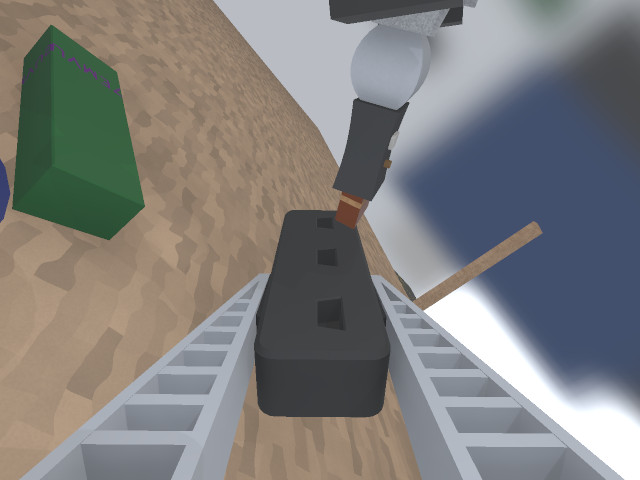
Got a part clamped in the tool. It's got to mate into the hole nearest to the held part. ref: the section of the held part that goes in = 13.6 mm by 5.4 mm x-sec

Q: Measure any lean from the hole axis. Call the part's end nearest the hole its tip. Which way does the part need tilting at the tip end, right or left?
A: Right
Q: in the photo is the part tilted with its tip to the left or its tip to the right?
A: left
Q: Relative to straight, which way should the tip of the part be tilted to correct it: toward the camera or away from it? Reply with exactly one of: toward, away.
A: toward
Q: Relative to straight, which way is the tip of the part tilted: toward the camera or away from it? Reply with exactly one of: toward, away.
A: away
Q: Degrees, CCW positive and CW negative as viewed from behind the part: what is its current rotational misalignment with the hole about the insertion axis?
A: -20°
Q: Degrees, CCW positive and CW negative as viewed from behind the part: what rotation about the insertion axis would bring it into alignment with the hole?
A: 20°
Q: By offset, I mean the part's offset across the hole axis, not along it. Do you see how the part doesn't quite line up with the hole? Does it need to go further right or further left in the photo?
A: It needs to go further left.
